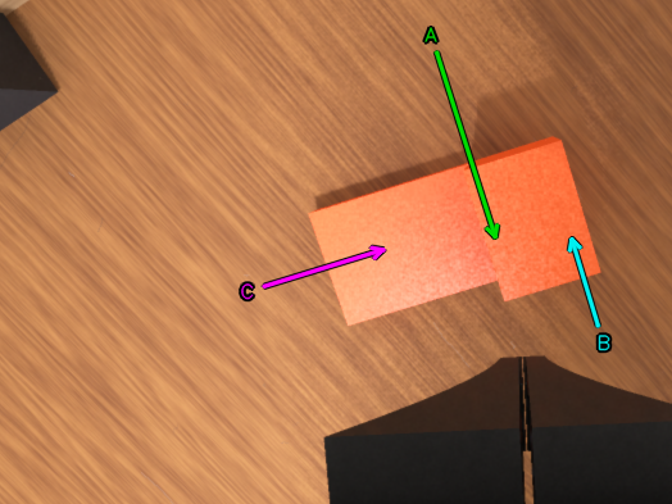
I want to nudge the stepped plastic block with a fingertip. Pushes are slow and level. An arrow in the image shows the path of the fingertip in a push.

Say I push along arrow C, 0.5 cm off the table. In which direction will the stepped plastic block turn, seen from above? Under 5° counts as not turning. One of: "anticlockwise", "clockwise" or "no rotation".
no rotation

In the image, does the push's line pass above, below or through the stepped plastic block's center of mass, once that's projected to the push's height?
Through it

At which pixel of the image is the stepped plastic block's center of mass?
(489, 223)

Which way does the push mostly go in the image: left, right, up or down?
right
